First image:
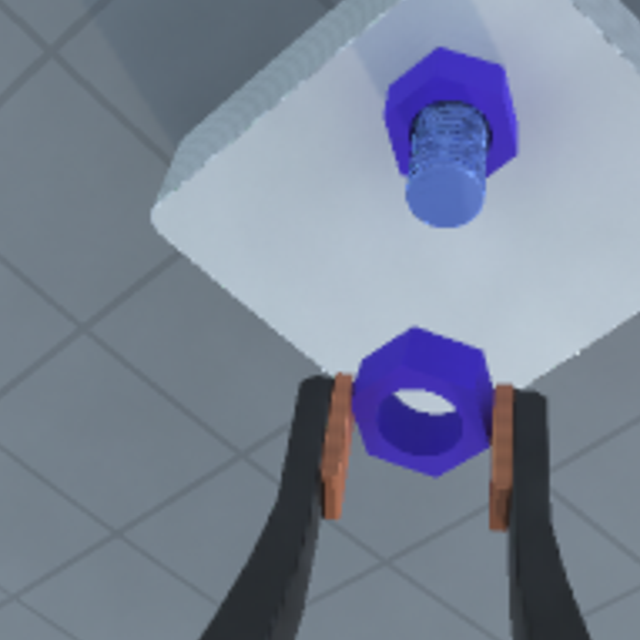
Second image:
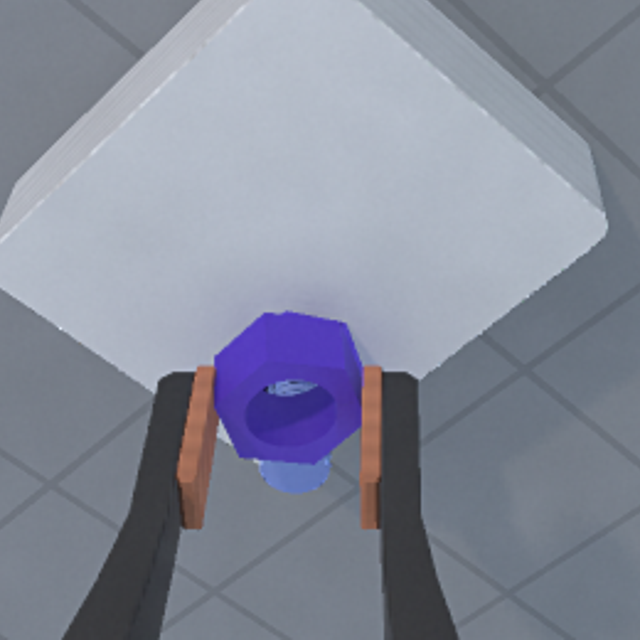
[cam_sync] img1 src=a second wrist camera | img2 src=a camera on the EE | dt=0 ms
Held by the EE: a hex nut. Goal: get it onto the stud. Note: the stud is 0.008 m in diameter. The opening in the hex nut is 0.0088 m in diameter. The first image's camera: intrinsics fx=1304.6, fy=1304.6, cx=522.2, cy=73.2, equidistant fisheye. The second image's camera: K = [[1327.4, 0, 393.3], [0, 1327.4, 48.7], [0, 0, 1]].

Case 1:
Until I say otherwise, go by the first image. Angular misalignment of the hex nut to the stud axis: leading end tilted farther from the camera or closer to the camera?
Farther

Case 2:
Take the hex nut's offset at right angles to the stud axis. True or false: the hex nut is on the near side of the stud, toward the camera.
False

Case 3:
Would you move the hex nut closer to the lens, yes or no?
Yes
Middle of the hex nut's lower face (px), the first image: [430, 381]
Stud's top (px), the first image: [445, 197]
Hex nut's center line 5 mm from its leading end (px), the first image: [422, 412]
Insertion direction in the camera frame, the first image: [0.00, -0.48, 0.88]
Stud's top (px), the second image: [294, 469]
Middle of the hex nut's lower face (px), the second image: [288, 362]
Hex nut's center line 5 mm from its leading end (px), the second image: [290, 400]
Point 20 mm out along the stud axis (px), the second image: [280, 627]
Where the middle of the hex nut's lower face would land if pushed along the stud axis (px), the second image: [291, 329]
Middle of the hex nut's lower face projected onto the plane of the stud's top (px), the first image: [433, 350]

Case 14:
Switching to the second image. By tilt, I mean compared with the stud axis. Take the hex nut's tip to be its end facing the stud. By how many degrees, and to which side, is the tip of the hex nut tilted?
7° to the left

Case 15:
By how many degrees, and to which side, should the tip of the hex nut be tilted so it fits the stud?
7° to the right
